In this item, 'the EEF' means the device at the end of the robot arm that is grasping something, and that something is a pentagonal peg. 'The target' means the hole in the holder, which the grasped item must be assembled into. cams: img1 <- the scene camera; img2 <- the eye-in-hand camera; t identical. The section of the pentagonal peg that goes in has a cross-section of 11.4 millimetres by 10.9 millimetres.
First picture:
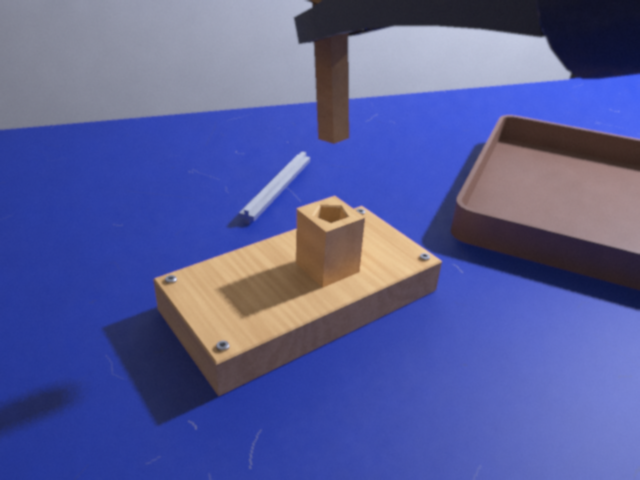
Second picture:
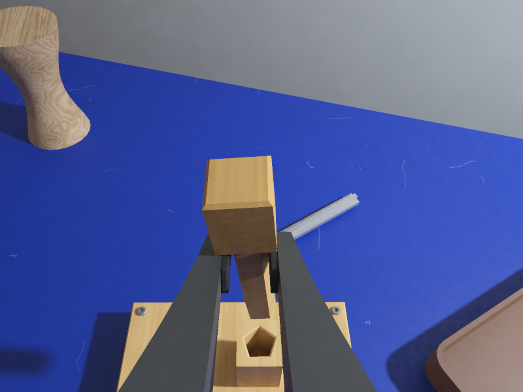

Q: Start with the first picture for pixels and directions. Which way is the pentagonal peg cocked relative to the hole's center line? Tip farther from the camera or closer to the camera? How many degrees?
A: 3.8 deg farther
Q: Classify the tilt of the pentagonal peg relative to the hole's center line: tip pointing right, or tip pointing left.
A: right
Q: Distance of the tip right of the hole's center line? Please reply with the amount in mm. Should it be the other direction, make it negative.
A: -0.7
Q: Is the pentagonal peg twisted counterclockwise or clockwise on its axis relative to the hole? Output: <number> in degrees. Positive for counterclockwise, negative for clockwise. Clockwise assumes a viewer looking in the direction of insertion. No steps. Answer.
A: -0.4
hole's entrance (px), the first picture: [330, 212]
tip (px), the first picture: [333, 136]
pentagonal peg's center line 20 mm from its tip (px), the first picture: [332, 84]
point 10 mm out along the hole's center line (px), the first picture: [332, 191]
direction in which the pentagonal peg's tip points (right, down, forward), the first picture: [0.04, 0.79, 0.61]
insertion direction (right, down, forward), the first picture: [-0.04, 0.83, 0.56]
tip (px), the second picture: [260, 306]
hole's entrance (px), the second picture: [259, 342]
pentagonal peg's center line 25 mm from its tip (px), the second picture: [254, 272]
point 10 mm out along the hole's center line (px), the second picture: [259, 333]
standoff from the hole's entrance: 32.8 mm
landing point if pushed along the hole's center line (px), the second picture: [258, 341]
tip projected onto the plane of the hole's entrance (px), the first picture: [329, 212]
